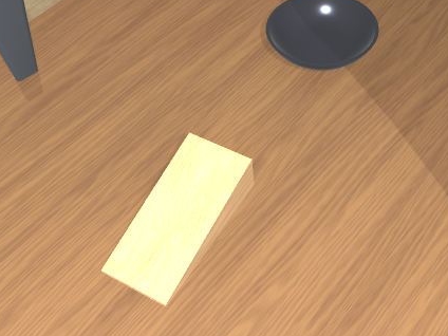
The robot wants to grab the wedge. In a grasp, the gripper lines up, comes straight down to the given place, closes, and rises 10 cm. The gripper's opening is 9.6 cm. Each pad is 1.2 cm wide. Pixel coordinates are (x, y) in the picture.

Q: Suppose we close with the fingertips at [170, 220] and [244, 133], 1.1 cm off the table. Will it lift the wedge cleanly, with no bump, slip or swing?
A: No.
